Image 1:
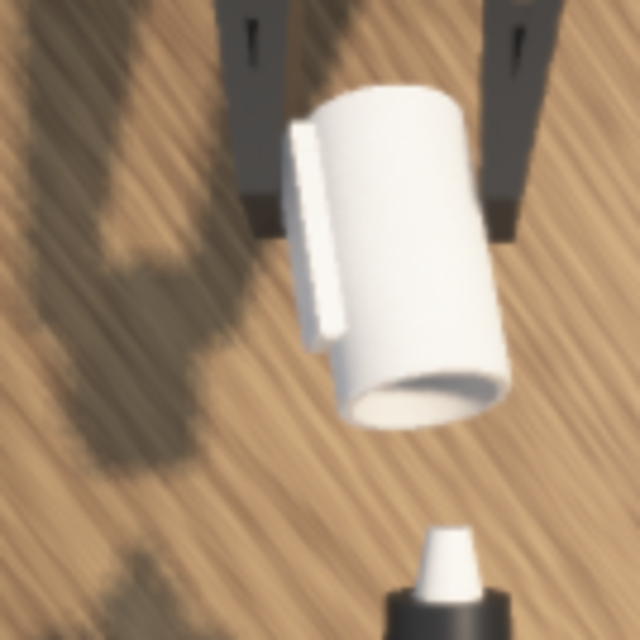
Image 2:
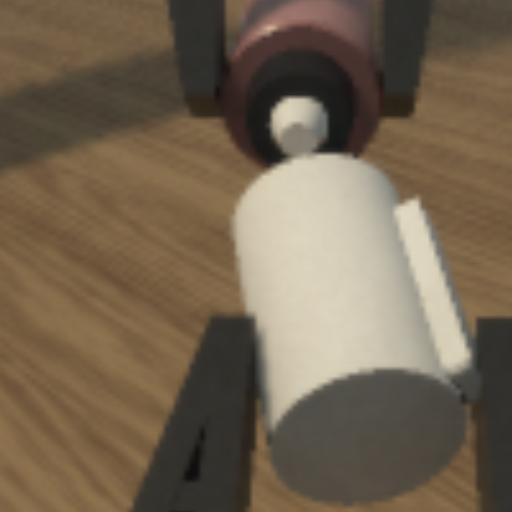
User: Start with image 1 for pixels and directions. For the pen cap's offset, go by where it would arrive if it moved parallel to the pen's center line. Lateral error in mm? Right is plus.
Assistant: -2 mm
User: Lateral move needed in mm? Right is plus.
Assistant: 2 mm
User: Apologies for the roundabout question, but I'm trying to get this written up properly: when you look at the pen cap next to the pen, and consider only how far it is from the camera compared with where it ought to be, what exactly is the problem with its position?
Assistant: It's too far from the camera
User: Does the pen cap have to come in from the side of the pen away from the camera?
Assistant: Yes
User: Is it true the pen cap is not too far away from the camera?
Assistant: No
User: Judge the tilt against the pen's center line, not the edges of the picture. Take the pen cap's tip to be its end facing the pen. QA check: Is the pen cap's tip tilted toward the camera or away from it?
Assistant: The tip is tilted 21° toward the camera.
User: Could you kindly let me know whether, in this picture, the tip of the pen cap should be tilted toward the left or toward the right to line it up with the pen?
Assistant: The tip should be tilted toward the left.
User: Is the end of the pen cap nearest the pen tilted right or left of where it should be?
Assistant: right
